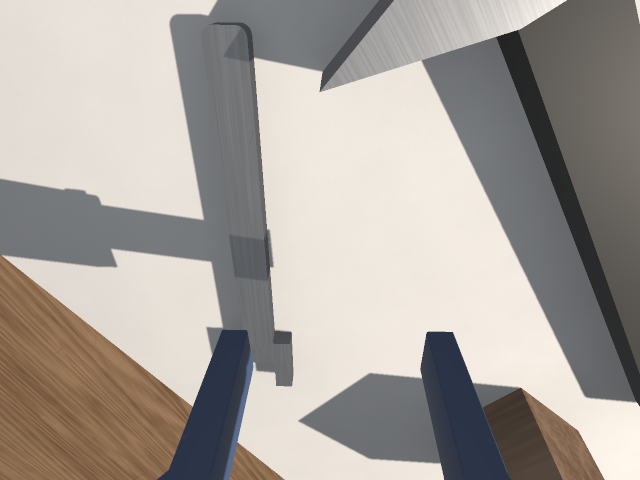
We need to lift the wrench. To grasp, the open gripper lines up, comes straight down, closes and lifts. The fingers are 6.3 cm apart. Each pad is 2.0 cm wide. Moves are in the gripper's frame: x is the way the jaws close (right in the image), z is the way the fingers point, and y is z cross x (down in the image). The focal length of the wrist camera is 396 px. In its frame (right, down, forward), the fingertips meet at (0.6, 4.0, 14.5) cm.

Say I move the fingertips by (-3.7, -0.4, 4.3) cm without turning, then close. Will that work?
Yes.
